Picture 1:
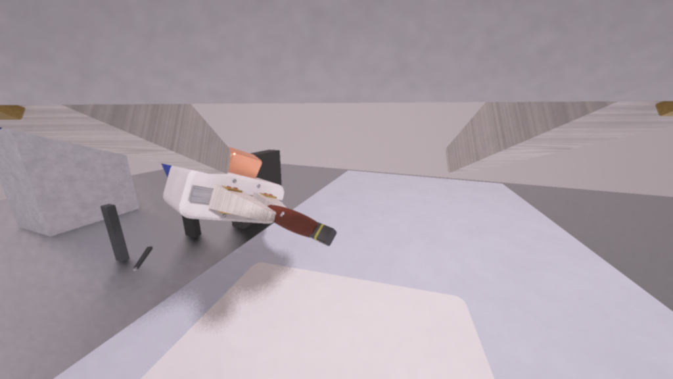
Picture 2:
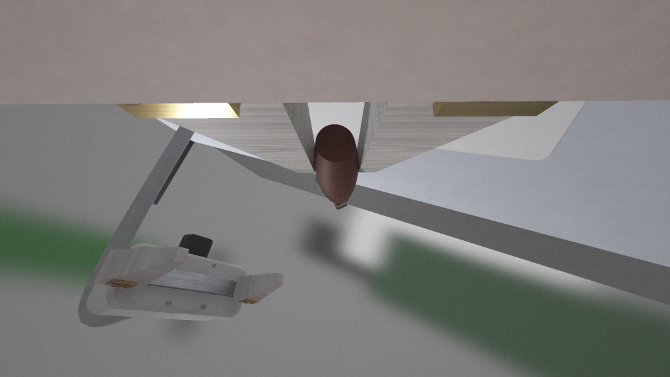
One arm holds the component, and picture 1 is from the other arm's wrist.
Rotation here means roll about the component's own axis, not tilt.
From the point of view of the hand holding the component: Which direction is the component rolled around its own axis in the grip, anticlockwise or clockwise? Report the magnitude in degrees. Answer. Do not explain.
24 degrees anticlockwise
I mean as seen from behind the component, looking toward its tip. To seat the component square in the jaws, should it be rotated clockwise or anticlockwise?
clockwise
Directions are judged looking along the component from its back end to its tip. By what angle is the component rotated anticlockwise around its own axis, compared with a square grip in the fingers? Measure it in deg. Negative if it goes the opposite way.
24
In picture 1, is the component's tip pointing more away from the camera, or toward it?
toward
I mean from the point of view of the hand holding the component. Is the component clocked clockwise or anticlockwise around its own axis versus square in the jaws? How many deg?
24 degrees anticlockwise
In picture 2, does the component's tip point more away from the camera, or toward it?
away
